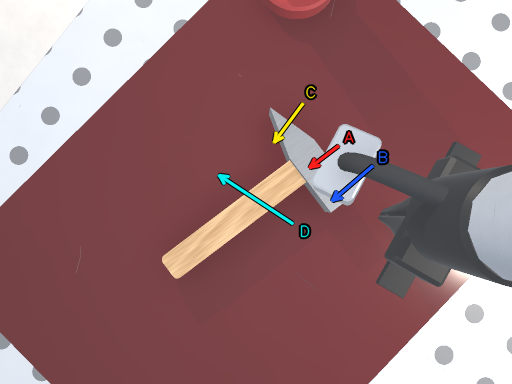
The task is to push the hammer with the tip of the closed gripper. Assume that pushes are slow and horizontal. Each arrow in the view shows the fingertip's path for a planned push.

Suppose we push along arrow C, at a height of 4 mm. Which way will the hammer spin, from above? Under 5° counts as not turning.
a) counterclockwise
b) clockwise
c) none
a
